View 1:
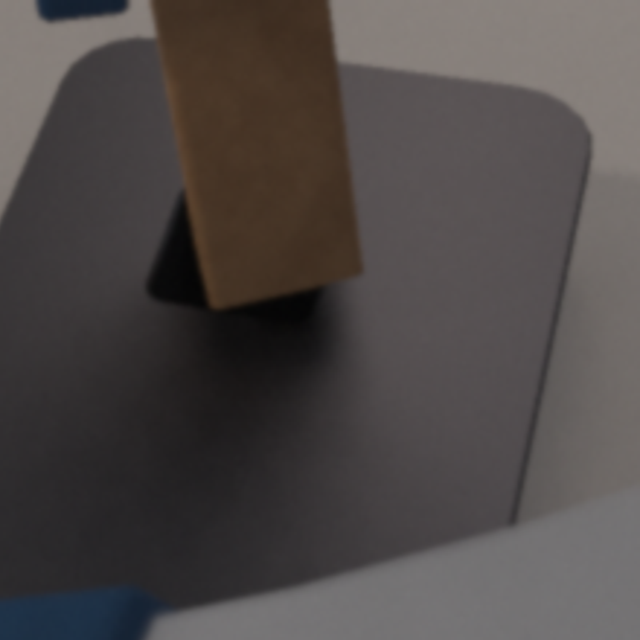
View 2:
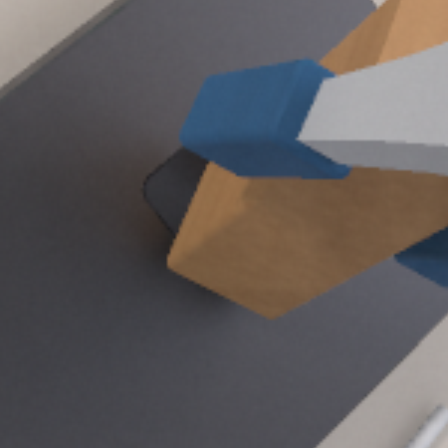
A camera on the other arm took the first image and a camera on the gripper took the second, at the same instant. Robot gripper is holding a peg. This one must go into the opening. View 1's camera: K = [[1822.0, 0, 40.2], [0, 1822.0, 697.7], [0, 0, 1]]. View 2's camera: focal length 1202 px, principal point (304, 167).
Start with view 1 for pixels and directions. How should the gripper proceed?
Tilt the peg's back end 10 degrees right and 15 degrees closer to the camera, pivoting on its leading end. Twist it 22 degrees clockwise, as seen from its back end. Shift the peg 3.3 mm left and 4.1 mm farther from the camera. Then guide it straight in.
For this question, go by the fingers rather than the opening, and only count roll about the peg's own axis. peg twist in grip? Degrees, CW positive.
+4°
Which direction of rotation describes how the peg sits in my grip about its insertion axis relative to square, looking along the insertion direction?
Clockwise
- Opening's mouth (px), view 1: (245, 251)
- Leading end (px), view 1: (277, 255)
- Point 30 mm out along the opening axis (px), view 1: (252, 13)
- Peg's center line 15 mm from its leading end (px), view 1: (255, 121)
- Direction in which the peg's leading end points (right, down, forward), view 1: [0.23, 0.73, 0.65]
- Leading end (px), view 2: (242, 239)
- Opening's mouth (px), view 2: (232, 197)
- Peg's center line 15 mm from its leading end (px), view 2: (291, 204)
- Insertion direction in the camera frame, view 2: [-0.42, 0.01, 0.91]
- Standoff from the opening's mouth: 3.4 mm
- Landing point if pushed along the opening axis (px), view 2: (232, 238)
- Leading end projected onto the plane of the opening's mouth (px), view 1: (276, 279)
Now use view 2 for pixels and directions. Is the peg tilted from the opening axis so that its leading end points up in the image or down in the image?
Down
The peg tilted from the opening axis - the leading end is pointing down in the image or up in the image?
Down
